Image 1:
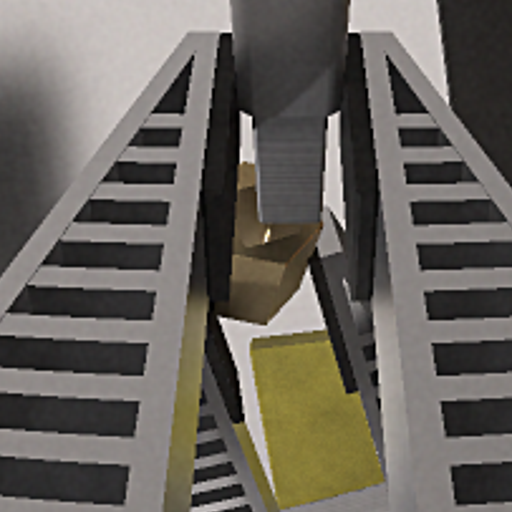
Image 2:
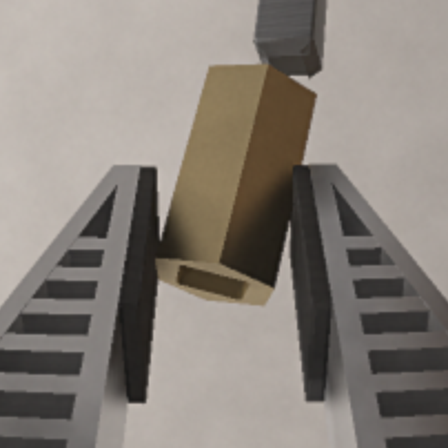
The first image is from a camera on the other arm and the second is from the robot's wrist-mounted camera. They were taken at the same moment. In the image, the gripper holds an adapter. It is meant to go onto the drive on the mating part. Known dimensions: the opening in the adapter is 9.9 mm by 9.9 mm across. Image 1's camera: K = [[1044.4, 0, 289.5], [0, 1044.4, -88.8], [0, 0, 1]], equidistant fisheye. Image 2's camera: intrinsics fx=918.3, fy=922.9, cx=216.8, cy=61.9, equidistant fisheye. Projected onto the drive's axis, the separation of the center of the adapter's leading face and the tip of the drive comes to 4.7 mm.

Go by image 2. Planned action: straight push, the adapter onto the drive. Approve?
No. Tilt the adapter's rear end 6.3° to the right and 3.1° nearer to the camera, pivoting on its leading end. Twist it 20.9° anticlockwise, as seen from its rear end. Move the adapter 4 mm to the right and 1 mm nearer to the camera. Then push it straight on.
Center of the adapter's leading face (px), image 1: [264, 212]
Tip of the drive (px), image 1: [290, 200]
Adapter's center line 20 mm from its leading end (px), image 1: [252, 257]
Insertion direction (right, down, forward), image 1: [0.00, -0.67, -0.75]
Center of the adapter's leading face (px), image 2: [259, 93]
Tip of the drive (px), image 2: [287, 66]
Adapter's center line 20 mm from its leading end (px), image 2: [229, 212]
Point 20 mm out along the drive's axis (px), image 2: [275, 181]
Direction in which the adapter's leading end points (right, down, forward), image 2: [0.23, -0.84, 0.50]
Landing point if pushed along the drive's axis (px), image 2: [262, 67]
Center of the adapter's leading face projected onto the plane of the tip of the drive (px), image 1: [263, 199]

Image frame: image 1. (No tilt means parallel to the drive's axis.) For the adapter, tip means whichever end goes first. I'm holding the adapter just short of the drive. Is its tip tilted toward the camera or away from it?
Toward the camera.
